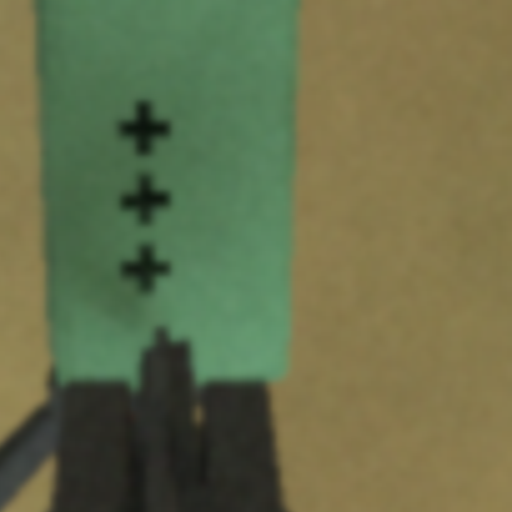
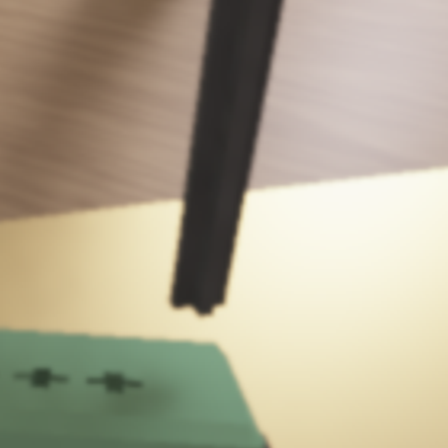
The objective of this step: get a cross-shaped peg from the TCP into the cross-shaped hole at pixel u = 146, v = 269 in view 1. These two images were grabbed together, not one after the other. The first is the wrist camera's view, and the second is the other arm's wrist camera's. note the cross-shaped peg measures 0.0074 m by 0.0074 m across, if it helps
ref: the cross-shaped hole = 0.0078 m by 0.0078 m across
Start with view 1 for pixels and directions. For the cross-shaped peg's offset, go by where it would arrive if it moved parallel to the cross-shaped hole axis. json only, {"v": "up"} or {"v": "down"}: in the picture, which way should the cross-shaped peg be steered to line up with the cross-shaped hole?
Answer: {"v": "up"}

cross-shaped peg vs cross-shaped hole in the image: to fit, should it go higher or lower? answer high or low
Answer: high

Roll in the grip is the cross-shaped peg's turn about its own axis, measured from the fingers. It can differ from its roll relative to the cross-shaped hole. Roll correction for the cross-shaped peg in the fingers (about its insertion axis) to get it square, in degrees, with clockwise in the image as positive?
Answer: 14°

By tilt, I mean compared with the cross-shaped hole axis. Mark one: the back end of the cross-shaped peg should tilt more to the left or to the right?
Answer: right

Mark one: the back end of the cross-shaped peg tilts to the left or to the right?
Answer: left

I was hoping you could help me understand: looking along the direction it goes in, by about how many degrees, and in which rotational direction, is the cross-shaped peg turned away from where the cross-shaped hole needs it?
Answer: 14° counterclockwise

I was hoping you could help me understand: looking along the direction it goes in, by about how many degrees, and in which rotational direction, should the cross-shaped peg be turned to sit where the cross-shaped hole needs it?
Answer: 14° clockwise
